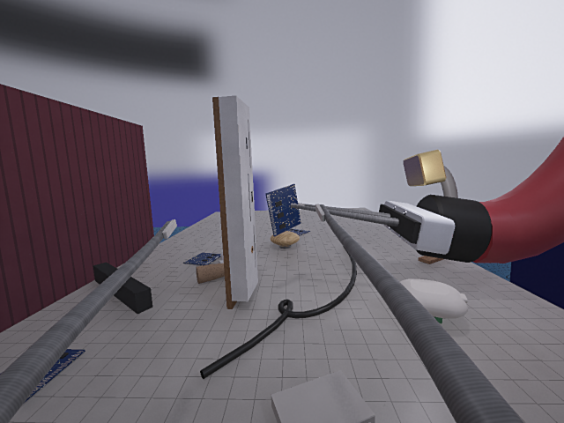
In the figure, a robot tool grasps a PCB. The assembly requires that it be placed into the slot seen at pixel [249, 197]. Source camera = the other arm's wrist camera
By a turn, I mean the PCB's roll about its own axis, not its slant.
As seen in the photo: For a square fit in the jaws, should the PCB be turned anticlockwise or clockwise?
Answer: anticlockwise
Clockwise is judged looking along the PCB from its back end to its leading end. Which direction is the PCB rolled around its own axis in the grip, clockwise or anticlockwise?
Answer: anticlockwise
